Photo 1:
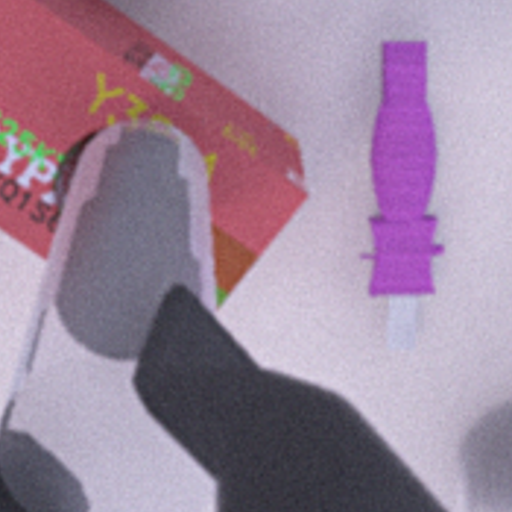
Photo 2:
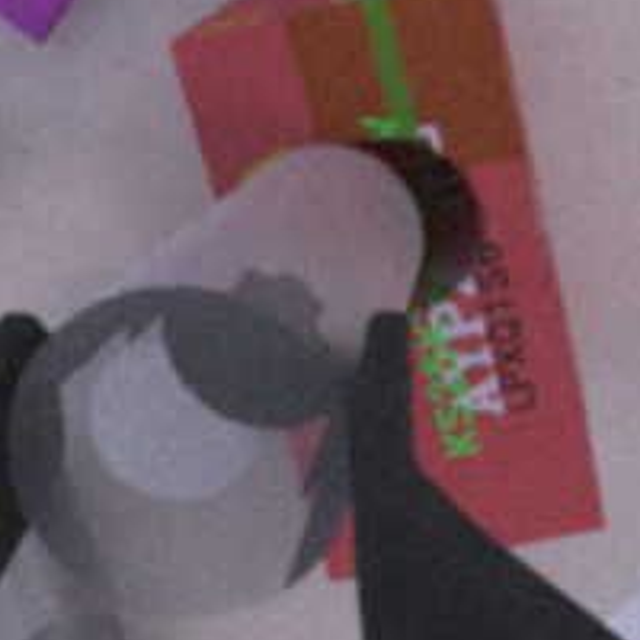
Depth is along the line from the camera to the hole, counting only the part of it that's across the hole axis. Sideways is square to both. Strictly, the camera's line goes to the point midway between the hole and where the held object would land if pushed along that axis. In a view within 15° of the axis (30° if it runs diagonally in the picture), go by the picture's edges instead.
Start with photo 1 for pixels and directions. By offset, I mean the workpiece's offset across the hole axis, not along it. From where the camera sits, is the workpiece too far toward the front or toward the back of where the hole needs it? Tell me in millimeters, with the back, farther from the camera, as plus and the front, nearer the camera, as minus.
-6.5 mm
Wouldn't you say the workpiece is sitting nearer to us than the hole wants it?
Yes
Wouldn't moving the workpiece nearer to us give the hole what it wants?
No
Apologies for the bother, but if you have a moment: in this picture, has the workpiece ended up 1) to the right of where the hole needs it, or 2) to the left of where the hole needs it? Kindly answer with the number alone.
1
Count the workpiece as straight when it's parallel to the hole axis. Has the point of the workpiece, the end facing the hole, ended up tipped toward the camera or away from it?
Toward the camera
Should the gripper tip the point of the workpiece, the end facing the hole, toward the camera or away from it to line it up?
Away from it
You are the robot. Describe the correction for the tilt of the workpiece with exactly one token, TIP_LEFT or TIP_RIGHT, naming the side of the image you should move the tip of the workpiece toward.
TIP_RIGHT
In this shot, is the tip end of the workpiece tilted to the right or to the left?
It's tilted to the left.
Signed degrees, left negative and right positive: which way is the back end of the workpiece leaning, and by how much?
+6°
